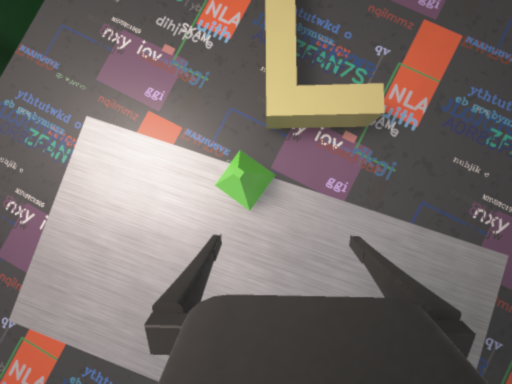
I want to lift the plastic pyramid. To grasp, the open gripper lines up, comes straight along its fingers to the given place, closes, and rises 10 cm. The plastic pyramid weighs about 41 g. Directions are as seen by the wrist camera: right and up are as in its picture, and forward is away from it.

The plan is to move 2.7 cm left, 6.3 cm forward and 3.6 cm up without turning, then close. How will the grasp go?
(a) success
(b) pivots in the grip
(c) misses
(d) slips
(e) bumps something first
d
